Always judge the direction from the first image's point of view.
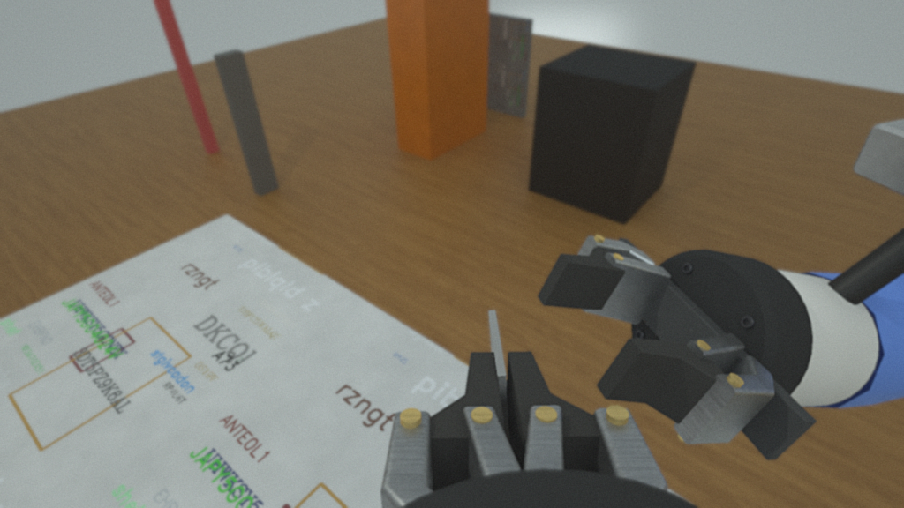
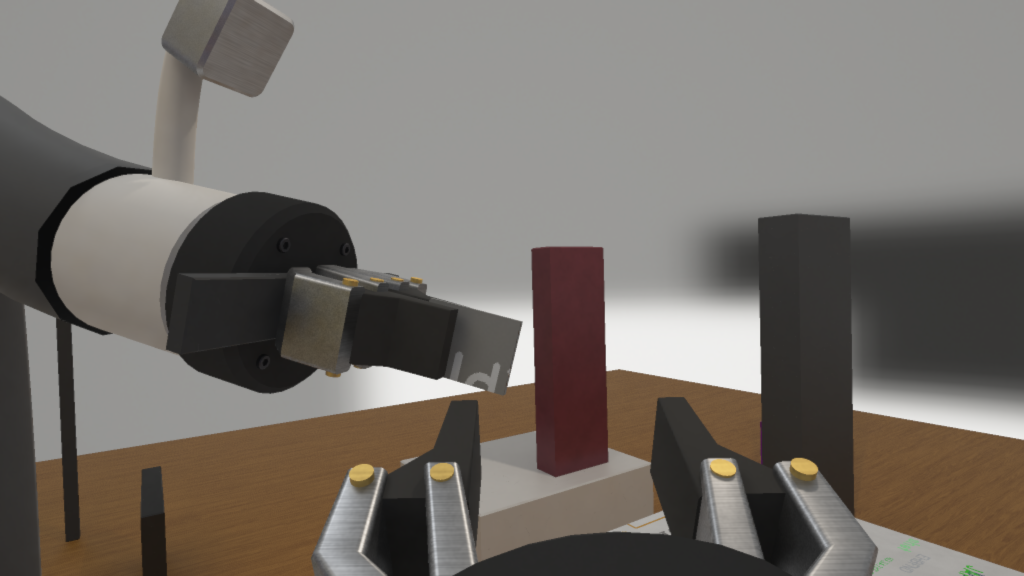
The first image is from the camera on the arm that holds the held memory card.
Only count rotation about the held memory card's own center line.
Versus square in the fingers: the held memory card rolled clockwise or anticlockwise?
anticlockwise
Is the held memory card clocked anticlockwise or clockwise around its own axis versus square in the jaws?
anticlockwise
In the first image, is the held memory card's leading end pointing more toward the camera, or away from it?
away
